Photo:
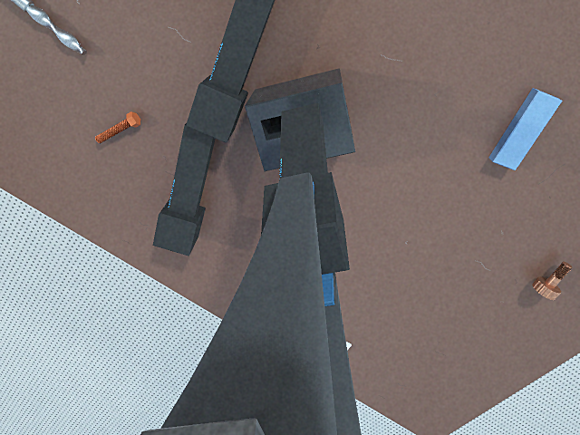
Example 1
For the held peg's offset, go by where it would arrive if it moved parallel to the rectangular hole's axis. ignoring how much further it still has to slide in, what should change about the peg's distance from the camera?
make it farther
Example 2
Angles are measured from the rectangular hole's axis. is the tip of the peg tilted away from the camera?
no
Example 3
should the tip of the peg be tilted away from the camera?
yes
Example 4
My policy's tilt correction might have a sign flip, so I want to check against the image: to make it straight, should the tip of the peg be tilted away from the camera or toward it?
The tip should be tilted away from the camera.
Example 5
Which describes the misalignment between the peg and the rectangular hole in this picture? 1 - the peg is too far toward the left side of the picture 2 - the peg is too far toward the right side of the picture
2
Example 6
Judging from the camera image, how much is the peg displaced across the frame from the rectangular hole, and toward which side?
11 mm toward the right
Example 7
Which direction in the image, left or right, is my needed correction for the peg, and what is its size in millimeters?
Left, 11 mm
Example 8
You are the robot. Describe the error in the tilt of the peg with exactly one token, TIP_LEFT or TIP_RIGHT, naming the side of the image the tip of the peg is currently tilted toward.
TIP_LEFT
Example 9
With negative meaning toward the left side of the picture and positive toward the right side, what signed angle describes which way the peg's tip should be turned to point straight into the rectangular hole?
+7°
